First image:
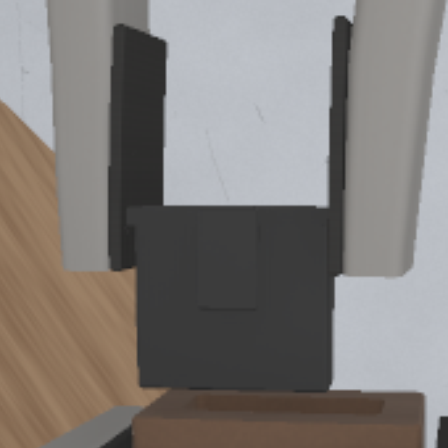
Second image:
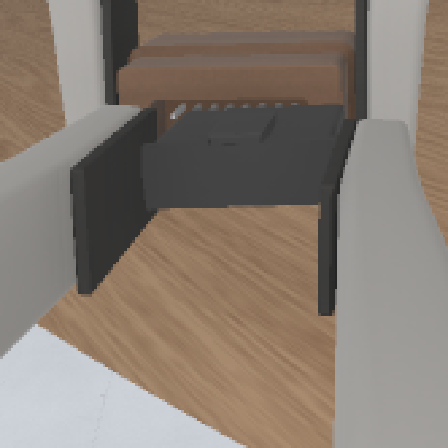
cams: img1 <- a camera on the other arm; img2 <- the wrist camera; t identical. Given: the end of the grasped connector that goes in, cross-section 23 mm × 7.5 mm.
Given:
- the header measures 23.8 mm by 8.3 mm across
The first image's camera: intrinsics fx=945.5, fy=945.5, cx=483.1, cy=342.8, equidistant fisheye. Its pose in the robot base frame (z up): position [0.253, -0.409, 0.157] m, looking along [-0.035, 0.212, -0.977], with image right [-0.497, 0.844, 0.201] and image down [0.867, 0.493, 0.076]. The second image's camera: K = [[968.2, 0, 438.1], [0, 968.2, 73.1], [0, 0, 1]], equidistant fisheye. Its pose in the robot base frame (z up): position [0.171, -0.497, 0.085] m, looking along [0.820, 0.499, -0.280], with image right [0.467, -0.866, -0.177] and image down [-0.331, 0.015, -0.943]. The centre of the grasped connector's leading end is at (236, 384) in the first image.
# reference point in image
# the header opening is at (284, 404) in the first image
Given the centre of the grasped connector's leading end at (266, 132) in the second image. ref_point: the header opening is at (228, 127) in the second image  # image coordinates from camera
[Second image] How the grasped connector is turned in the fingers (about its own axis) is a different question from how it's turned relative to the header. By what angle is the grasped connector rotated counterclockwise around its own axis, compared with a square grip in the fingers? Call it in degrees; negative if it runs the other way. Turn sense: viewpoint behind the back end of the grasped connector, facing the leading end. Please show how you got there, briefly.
Across its leading end, its midline runs from (188, 135) to (346, 129)
Square in the fingers, that would run from (188, 127) to (346, 136)
So it's rolled about 5° counterclockwise
Answer: +5
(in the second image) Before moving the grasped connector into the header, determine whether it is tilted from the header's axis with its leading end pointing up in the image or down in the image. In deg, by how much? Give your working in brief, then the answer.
Leading end at (266, 132)
20 mm back along its center line: (239, 172)
If it were straight, that would be at (240, 173)
The difference has a component of 0.6 px up in the image
At about 7.81 px/mm, that's 0.6 / 7.81 = 0.1 mm
Its back end leans asin(0.1 / 20) = 0° that way
Answer: 0°
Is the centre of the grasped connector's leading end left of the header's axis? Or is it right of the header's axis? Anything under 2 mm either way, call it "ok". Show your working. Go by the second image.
Leading end at (266, 132), header at (228, 127)
Gap along the axis ≈ 2.3 mm
Pushed straight in, it lands at (268, 128)
Its miss has a component of 39.6 px right
Scale that way ≈ 6.75 px/mm
Offset = 39.6 / 6.75 = 5.9 mm
Answer: right
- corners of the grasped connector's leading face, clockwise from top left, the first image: (136, 388), (154, 375), (334, 379), (328, 393)
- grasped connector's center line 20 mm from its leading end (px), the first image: (235, 216)
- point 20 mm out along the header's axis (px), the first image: (283, 236)
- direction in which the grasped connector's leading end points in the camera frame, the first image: [-0.03, 0.99, 0.17]
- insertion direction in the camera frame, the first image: [-0.02, 0.99, 0.16]
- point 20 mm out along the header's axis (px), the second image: (198, 166)
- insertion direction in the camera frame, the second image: [-0.01, -0.19, 0.98]
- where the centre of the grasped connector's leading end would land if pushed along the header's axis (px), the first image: (237, 402)
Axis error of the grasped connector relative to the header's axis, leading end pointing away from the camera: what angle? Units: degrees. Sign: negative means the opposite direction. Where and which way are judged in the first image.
0
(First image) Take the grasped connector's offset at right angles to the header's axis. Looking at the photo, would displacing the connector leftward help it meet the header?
No
